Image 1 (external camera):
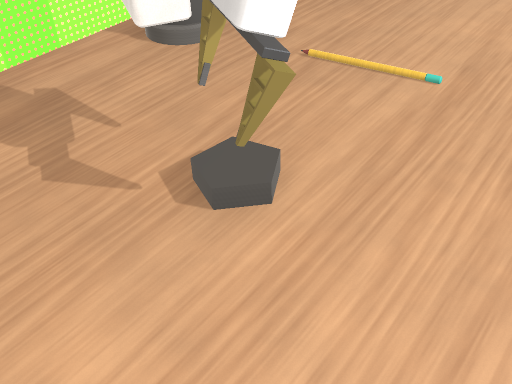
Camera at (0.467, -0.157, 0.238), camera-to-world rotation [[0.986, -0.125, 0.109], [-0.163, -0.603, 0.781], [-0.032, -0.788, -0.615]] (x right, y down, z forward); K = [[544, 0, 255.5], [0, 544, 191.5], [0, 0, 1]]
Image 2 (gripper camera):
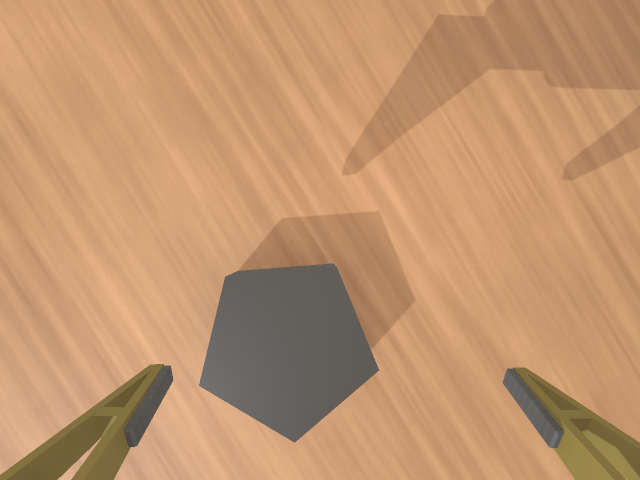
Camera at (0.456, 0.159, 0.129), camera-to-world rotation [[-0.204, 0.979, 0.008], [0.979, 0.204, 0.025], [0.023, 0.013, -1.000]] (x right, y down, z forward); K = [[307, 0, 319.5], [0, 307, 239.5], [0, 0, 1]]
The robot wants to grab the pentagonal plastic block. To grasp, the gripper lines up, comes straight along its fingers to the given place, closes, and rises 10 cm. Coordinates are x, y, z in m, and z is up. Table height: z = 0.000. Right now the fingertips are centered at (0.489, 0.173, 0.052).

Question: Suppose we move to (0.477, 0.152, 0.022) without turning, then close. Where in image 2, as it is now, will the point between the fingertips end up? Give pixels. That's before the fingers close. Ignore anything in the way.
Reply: (279, 289)

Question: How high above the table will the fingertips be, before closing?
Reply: 0.022 m

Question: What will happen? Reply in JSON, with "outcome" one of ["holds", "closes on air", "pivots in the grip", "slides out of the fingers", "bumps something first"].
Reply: {"outcome": "closes on air"}
